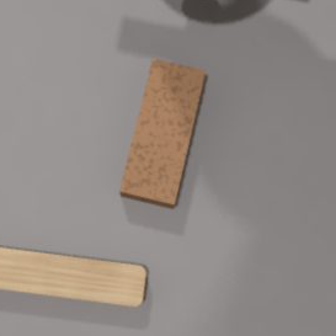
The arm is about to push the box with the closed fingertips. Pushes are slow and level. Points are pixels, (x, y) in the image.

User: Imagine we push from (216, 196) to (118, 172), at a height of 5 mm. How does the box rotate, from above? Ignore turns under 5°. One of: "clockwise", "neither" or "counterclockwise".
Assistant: clockwise
